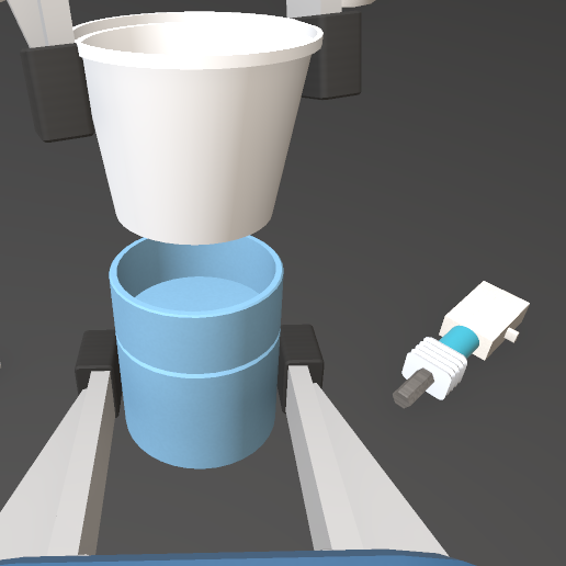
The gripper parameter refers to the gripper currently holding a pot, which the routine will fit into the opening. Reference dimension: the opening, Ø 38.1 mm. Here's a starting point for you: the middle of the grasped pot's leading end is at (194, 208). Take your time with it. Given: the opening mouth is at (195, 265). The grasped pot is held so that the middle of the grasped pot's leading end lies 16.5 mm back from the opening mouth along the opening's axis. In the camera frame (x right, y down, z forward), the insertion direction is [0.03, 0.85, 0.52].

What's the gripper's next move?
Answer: Shift the pot 2.7 mm to the far side. Then push it straight in.

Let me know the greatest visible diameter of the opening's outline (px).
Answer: 159 px

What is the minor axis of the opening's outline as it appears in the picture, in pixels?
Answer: 82 px

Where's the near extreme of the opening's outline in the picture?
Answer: (197, 311)

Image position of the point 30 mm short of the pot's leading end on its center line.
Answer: (194, 69)

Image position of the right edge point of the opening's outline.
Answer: (275, 263)

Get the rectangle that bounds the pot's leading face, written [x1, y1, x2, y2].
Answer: [116, 178, 272, 244]

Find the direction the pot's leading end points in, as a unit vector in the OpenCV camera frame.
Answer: [0.01, 0.86, 0.51]

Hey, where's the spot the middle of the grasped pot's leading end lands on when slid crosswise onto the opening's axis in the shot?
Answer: (194, 203)

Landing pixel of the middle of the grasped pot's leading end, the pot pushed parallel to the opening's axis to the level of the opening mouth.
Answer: (195, 271)
